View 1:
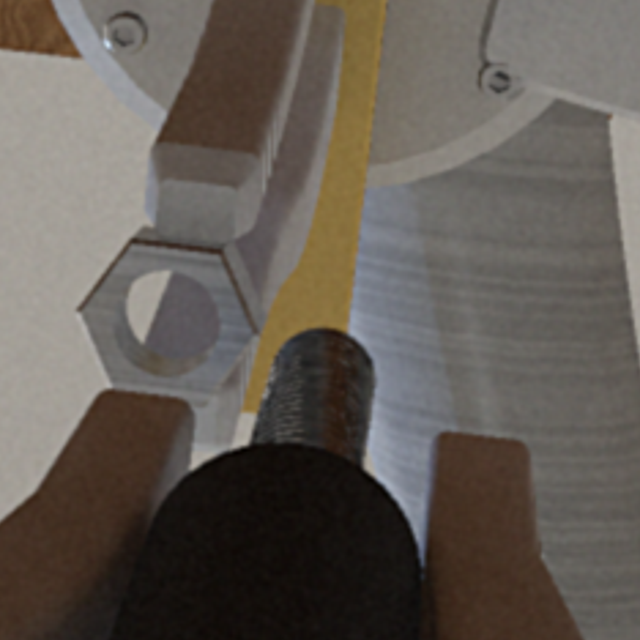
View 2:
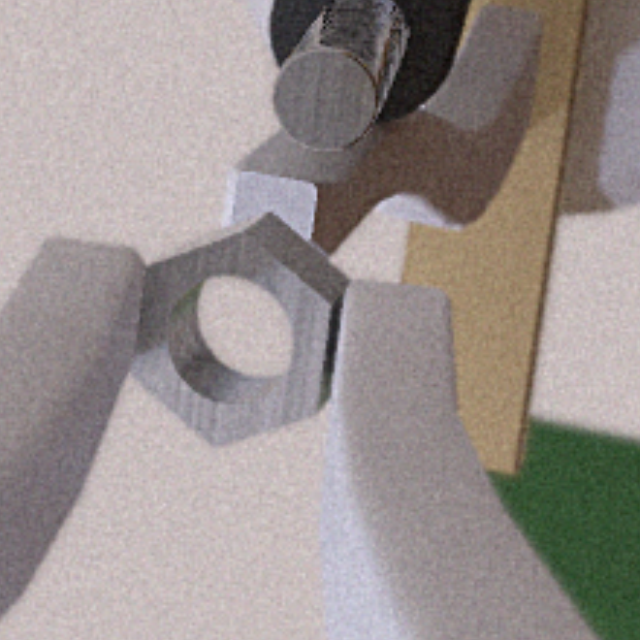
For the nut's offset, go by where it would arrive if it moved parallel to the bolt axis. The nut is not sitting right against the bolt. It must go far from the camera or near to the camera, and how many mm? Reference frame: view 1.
Near to the camera, by 3.1 mm.
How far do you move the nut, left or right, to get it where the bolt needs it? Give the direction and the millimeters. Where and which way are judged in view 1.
9.4 mm right
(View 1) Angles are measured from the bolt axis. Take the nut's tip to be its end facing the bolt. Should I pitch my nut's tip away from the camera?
Yes.
